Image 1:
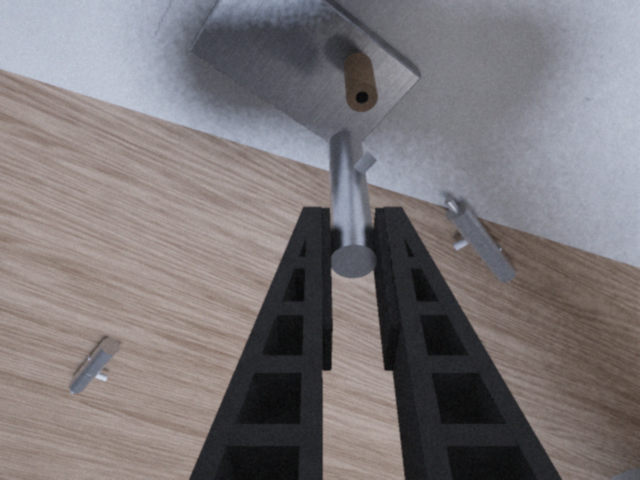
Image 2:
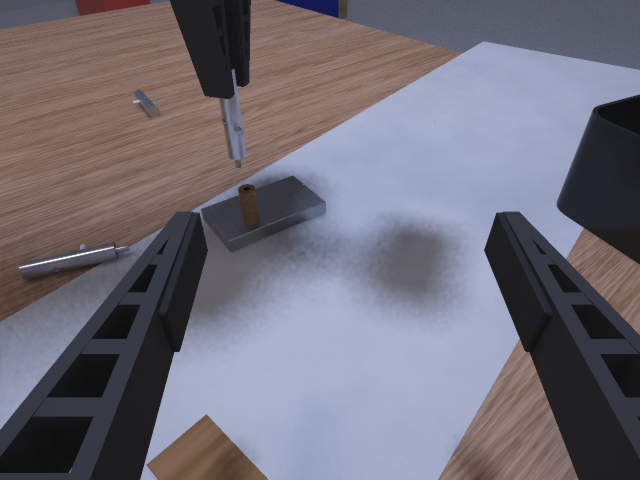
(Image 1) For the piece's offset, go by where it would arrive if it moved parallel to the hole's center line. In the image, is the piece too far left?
Yes

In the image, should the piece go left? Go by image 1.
No

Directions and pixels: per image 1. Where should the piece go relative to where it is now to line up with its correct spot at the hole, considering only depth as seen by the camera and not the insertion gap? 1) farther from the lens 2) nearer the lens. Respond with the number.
2

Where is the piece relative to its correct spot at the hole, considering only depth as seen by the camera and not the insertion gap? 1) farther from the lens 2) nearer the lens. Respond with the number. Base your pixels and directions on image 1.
1
